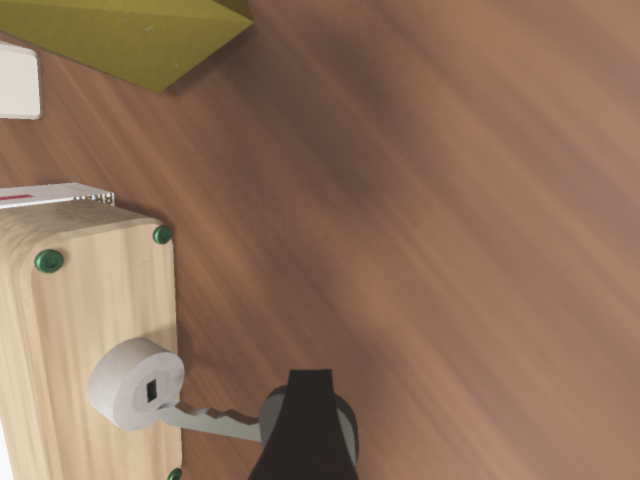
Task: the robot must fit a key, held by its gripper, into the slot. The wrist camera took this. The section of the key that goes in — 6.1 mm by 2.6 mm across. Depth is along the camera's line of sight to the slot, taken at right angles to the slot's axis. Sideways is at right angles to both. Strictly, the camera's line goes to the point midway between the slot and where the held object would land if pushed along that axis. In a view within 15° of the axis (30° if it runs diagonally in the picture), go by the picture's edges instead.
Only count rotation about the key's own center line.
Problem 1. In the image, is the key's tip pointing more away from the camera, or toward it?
away
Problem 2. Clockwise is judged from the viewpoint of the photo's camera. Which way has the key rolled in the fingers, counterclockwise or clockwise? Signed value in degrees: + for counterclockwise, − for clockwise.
-3.2
